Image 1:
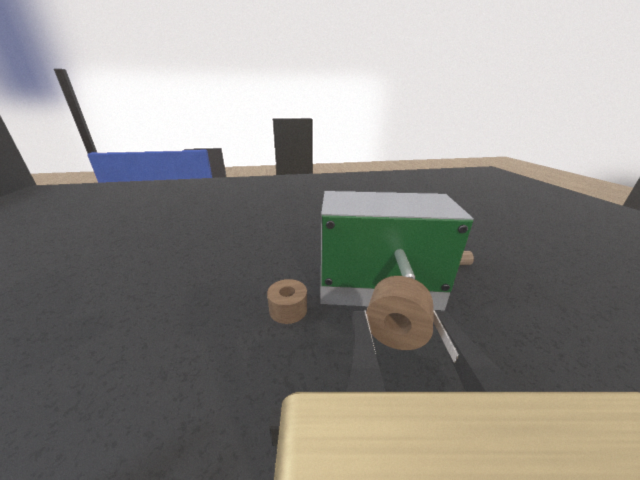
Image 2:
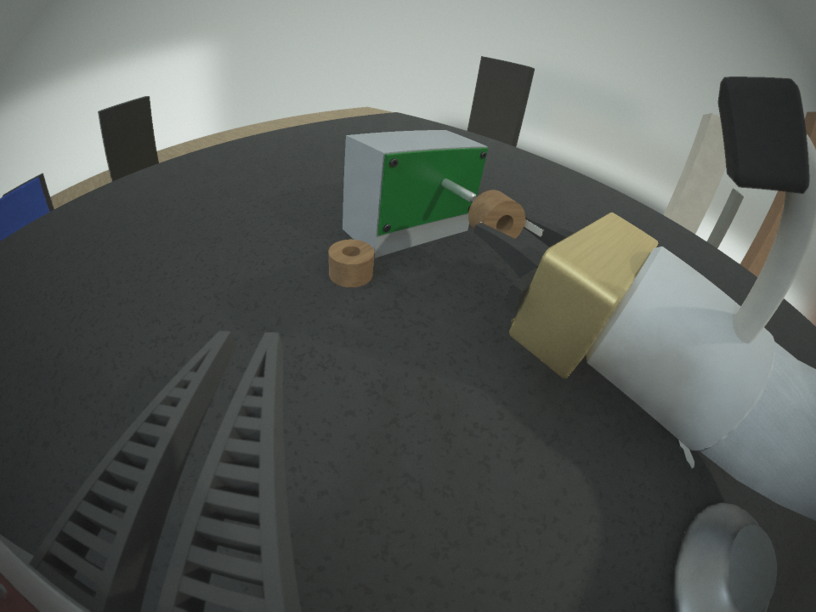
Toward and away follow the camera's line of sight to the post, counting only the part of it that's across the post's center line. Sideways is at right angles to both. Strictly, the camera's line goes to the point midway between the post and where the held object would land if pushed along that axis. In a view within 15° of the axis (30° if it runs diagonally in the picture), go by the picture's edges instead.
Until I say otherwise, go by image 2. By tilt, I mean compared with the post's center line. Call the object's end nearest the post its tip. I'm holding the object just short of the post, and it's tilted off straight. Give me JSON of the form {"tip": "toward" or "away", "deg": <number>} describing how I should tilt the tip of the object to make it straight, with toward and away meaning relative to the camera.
{"tip": "toward", "deg": 18}
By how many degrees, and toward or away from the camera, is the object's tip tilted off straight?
18 degrees, away from the camera.
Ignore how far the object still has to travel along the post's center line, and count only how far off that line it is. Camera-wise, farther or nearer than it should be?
Nearer
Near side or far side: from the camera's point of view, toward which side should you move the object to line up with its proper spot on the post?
Far side
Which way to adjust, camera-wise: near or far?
Far.
